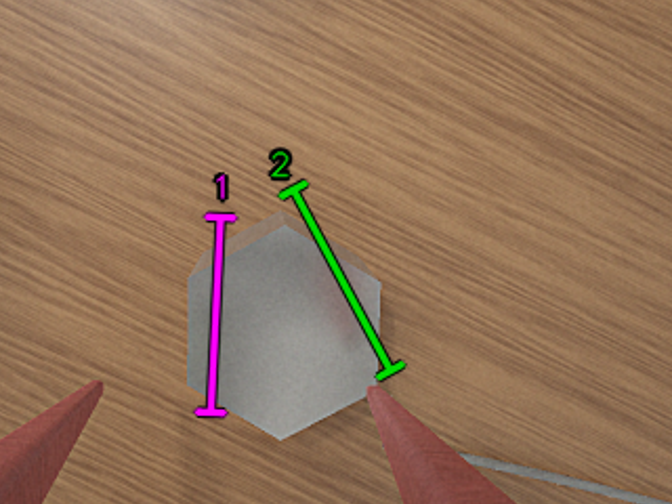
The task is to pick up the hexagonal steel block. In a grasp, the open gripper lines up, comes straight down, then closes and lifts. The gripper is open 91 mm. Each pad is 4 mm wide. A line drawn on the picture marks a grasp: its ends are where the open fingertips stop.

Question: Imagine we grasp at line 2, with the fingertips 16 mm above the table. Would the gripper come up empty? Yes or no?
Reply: Yes
